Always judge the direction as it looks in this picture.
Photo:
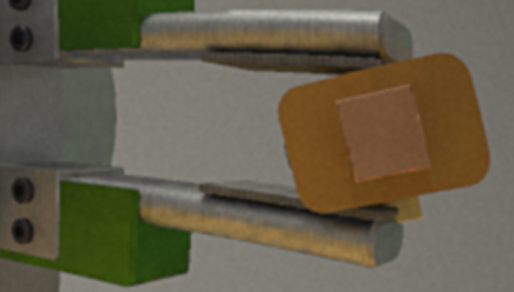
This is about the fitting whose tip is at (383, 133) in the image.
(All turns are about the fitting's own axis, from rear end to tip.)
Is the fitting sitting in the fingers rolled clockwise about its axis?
No

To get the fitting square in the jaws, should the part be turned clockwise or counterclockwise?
Clockwise
